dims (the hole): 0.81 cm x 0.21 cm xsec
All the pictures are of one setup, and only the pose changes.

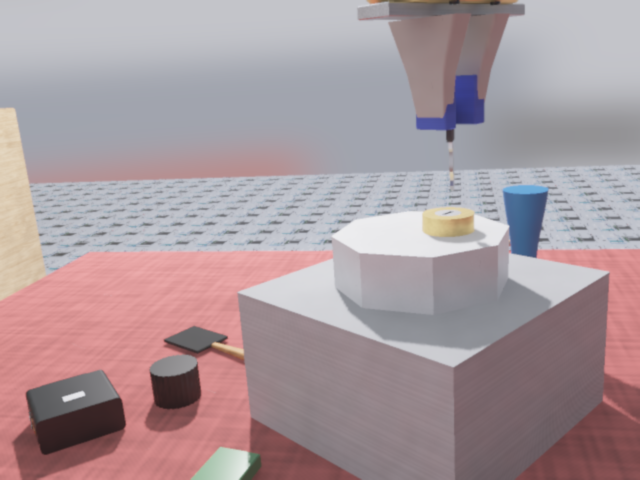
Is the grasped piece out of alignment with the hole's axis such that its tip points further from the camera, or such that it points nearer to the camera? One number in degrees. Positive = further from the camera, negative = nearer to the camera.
0

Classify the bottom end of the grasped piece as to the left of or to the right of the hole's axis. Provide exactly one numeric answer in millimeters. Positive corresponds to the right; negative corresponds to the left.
2.5
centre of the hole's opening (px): [448, 213]

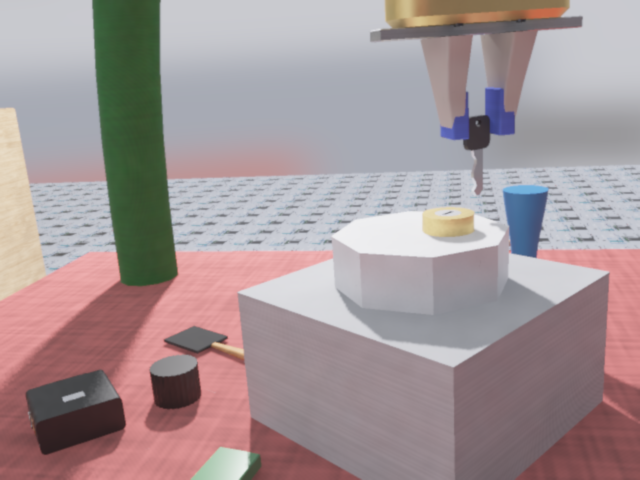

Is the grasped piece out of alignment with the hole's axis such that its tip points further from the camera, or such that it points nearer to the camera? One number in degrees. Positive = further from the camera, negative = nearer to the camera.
1

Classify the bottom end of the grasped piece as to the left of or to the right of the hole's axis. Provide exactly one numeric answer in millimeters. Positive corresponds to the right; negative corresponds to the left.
15.5
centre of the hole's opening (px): [448, 213]

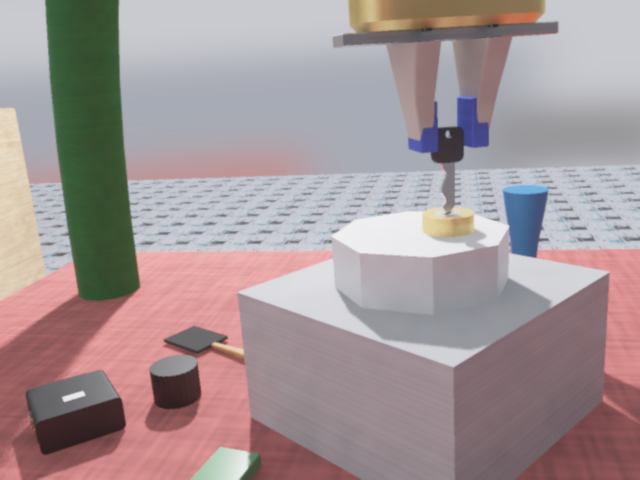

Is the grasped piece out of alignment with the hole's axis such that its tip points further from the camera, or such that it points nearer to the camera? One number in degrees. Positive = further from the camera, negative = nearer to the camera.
-4

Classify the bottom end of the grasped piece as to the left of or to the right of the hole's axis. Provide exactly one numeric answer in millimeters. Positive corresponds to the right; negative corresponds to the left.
-0.3
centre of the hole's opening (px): [448, 213]

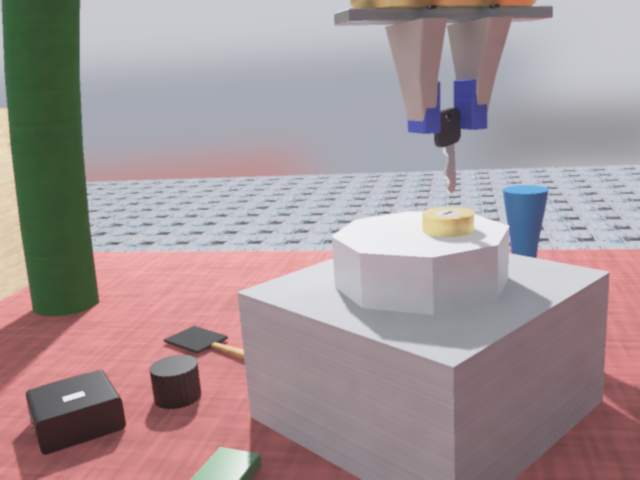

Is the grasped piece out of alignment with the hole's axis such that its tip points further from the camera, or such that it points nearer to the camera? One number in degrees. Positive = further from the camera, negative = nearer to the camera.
6

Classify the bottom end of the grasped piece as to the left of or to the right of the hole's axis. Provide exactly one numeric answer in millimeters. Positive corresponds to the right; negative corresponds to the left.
1.5
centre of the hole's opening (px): [448, 213]

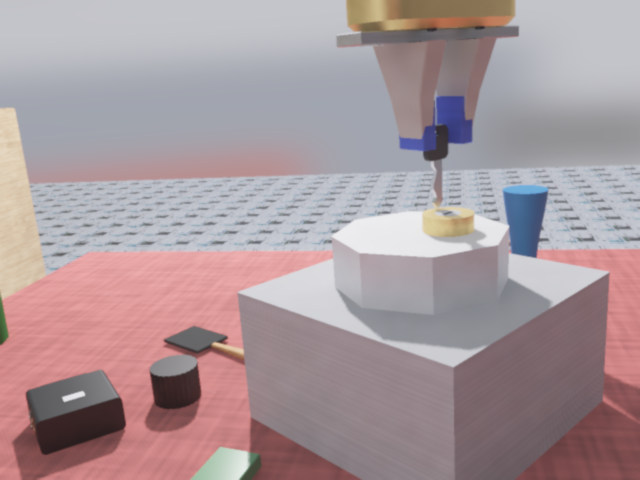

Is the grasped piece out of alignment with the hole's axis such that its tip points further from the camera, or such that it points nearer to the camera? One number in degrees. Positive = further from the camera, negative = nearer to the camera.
0

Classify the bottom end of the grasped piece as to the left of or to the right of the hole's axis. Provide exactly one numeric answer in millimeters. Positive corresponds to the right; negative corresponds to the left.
-5.7
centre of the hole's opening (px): [448, 213]

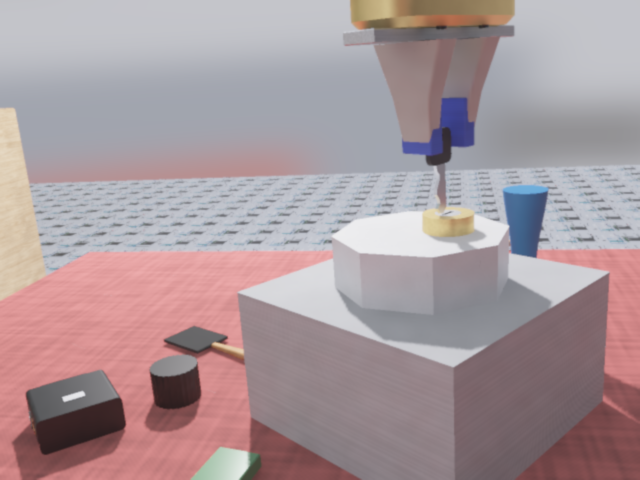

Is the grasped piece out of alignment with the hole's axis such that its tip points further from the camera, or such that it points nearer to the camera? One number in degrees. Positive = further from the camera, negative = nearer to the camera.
0

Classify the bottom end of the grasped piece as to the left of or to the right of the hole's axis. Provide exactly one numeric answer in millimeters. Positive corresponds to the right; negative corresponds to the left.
-3.7
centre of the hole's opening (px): [448, 213]

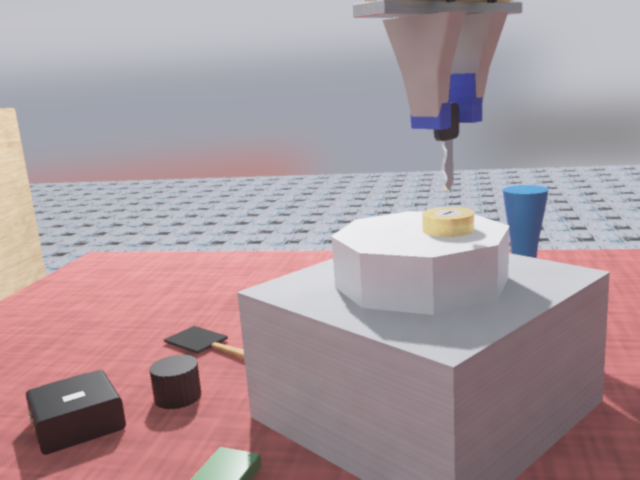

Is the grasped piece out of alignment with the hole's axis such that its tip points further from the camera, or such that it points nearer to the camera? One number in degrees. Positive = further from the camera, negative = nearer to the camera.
0

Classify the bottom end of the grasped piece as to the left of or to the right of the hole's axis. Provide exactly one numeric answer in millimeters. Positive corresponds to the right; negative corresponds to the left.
0.0
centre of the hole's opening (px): [448, 213]

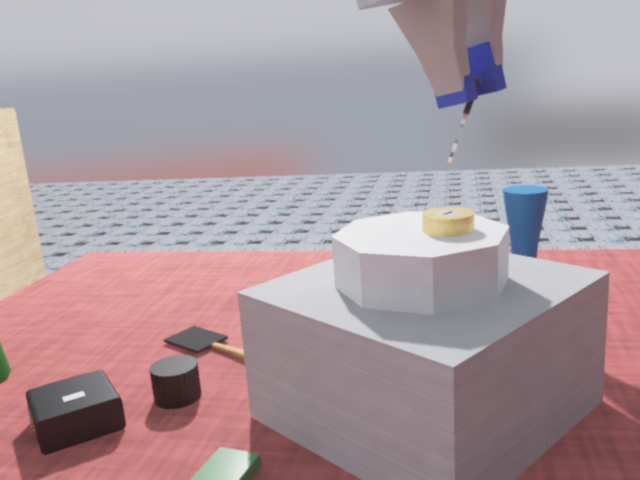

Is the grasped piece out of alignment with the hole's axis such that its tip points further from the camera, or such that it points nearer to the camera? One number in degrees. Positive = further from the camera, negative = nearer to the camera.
1

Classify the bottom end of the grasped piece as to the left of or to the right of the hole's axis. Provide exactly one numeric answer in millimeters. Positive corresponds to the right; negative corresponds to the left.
1.2
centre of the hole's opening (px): [448, 213]
